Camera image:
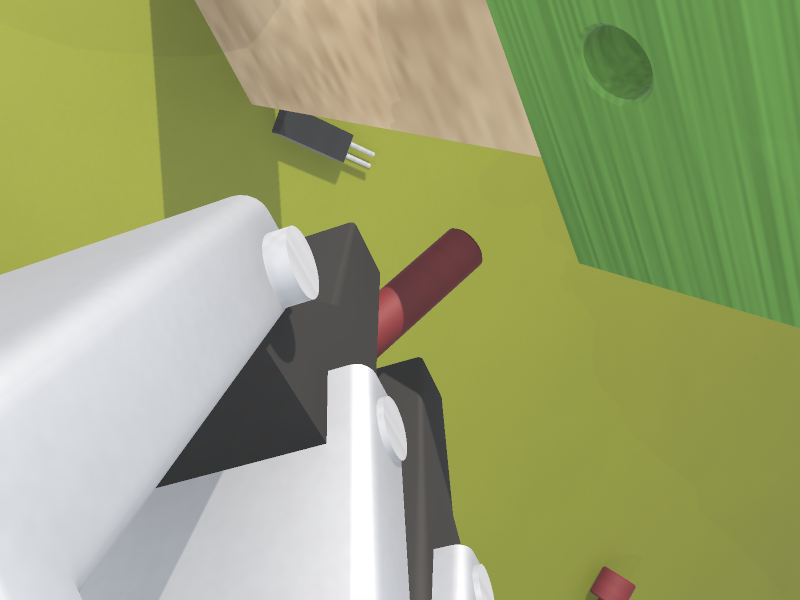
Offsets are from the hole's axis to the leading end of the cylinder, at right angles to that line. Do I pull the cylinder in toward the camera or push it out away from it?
Pull it in toward the camera, 27.4 mm.
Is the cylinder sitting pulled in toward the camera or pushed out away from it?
Pushed out away from the camera, 27.4 mm.
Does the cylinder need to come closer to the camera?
Yes.
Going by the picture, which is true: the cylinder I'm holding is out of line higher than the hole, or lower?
lower
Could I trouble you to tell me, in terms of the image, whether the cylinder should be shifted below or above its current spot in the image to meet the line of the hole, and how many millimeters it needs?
Above, 3.3 mm
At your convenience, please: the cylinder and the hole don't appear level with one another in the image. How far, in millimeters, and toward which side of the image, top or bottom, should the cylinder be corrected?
Toward the top, 3.3 mm
